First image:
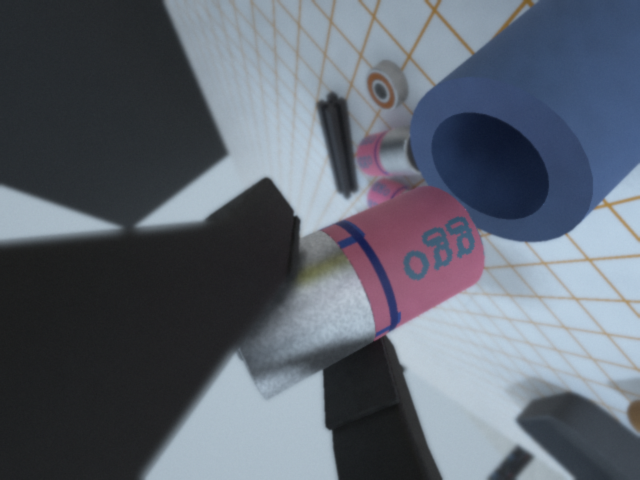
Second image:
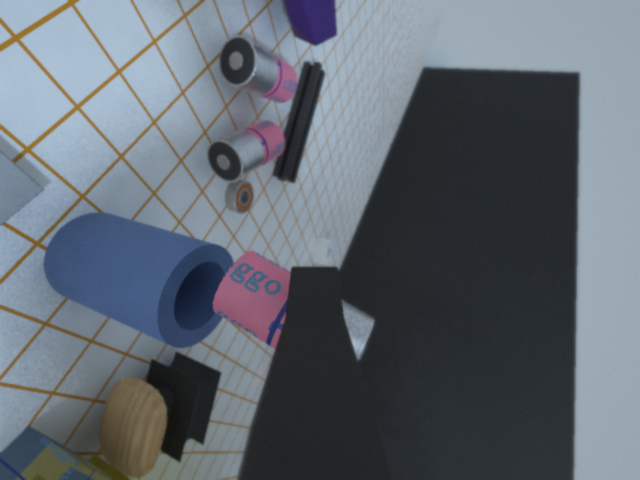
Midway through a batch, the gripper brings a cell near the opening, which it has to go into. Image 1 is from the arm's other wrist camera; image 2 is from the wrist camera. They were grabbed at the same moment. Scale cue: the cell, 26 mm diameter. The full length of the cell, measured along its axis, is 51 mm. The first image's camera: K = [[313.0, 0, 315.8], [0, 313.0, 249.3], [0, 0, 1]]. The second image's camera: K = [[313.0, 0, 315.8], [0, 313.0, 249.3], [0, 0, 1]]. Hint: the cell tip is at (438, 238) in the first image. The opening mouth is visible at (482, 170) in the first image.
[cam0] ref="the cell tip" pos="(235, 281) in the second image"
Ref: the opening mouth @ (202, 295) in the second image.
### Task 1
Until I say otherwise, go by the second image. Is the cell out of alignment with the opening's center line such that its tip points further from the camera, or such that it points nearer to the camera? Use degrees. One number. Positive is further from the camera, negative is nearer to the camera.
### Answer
-14
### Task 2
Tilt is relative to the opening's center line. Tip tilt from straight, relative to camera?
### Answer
14° toward the camera.
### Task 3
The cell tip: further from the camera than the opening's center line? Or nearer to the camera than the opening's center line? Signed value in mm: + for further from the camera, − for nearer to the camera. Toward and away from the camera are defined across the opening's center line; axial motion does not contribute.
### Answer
-4
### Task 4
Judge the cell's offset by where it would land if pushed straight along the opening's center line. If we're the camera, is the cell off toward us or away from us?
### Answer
toward us
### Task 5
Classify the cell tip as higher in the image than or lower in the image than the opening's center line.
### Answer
higher
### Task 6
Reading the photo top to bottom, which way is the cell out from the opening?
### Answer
Toward the top
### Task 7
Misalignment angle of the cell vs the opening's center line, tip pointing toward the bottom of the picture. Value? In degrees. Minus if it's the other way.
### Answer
-11
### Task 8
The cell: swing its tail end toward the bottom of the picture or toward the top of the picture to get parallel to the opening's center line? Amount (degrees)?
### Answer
up, 11°
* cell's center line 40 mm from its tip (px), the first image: (284, 313)
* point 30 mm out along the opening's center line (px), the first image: (383, 259)
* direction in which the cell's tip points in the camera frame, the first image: [0.88, -0.39, 0.25]
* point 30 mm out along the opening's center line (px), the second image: (268, 320)
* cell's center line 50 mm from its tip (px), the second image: (357, 352)
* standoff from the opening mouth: 14 mm
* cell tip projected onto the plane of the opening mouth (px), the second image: (205, 271)
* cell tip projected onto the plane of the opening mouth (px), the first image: (479, 201)
